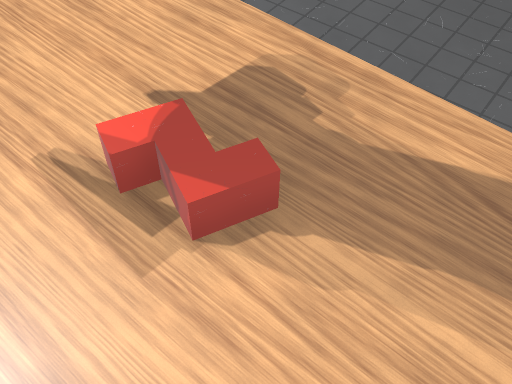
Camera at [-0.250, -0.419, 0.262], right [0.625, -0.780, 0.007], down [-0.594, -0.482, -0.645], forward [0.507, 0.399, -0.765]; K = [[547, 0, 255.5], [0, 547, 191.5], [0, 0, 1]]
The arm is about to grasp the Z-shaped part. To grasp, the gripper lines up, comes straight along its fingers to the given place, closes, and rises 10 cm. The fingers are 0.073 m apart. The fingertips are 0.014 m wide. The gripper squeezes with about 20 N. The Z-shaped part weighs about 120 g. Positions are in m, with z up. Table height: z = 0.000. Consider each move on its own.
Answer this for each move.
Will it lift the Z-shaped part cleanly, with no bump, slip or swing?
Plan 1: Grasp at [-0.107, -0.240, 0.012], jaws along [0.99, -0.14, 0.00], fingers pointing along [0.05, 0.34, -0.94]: Yes
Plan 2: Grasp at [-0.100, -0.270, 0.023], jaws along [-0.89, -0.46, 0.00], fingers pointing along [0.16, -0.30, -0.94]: Yes
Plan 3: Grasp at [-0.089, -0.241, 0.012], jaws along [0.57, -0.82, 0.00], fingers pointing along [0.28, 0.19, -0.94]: No
